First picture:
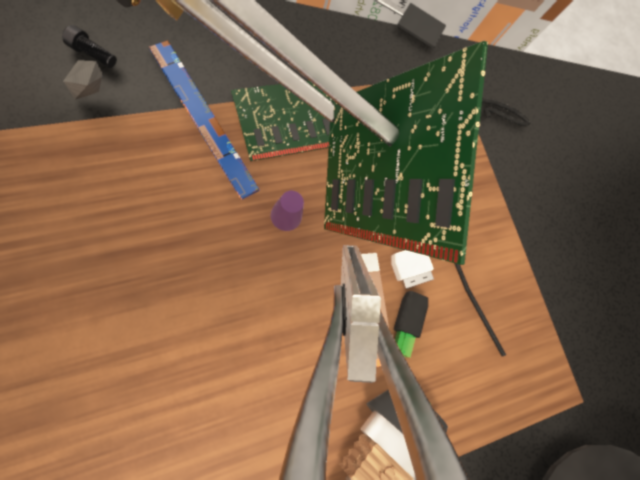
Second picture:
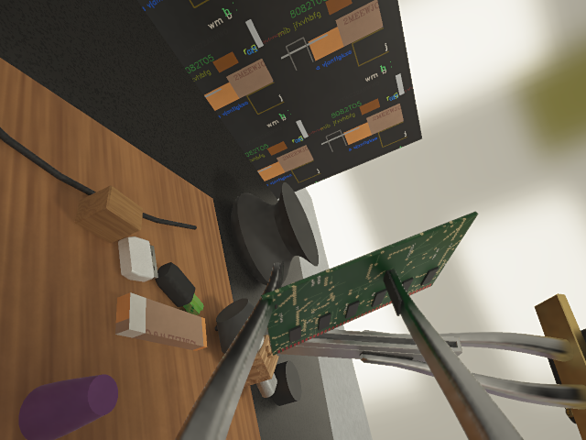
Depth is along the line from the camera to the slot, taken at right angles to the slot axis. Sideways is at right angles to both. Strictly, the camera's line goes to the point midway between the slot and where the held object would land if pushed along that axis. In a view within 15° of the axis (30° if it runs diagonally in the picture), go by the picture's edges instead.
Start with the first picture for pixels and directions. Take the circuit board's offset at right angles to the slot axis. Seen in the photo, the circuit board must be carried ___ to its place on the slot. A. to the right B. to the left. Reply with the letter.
B

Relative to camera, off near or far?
Far

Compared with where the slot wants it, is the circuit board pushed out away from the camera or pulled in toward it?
Pushed out
